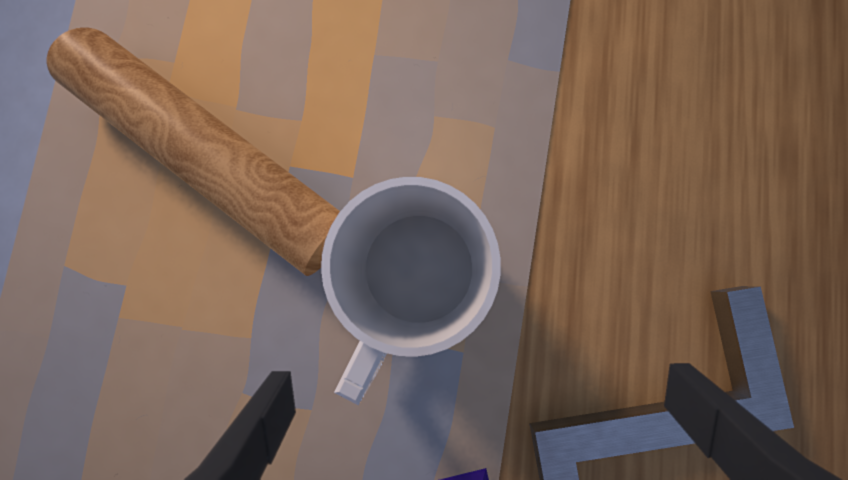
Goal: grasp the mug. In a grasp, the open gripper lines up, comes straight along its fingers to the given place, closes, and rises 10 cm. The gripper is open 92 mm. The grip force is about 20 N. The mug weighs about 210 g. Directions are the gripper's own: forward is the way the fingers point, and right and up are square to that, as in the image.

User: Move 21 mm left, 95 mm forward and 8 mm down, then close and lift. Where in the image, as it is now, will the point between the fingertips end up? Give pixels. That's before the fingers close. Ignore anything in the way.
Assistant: (412, 282)

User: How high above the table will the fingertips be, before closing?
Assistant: 65 mm

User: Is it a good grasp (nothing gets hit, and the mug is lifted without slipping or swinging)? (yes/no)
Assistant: yes
